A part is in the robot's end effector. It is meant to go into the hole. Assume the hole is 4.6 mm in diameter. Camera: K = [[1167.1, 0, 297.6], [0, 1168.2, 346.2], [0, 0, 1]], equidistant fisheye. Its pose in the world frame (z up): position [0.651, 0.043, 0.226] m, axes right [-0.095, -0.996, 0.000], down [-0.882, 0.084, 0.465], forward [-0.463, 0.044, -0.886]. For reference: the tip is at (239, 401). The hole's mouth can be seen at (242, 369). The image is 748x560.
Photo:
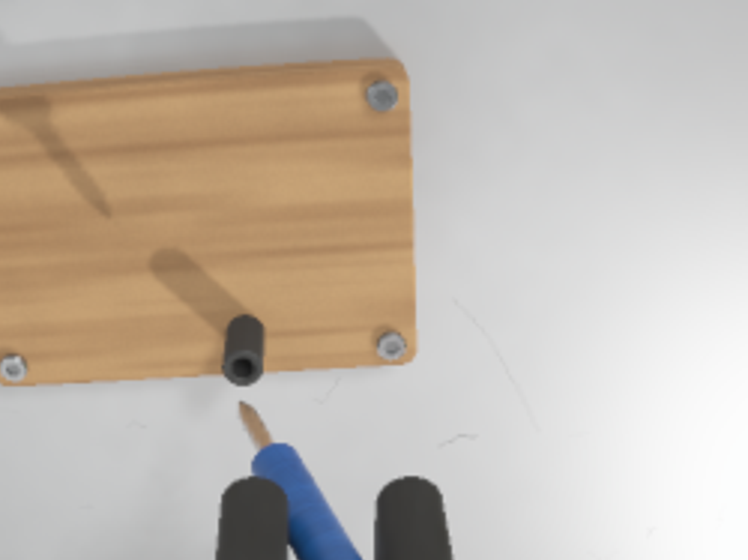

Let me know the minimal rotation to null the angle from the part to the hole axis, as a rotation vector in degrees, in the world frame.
[-18, 1, 0]
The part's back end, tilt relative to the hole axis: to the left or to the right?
right
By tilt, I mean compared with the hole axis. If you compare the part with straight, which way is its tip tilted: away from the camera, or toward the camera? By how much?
Away from the camera, 3 degrees
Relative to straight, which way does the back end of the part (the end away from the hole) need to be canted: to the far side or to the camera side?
Far side
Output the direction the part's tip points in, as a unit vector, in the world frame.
[0.01, 0.30, -0.95]
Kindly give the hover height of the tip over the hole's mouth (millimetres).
11
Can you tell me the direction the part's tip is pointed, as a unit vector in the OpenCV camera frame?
[-0.30, -0.43, 0.85]
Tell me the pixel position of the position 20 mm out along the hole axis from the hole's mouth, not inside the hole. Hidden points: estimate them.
(238, 422)
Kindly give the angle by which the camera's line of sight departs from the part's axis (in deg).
32
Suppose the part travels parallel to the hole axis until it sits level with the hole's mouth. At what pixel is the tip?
(242, 374)
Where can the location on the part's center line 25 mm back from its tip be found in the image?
(277, 468)
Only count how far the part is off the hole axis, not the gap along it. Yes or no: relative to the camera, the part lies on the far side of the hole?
Yes
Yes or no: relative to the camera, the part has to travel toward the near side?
Yes
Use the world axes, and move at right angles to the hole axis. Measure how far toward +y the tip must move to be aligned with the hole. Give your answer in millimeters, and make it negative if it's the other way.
0
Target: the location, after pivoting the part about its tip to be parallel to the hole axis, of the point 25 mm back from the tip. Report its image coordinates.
(233, 474)
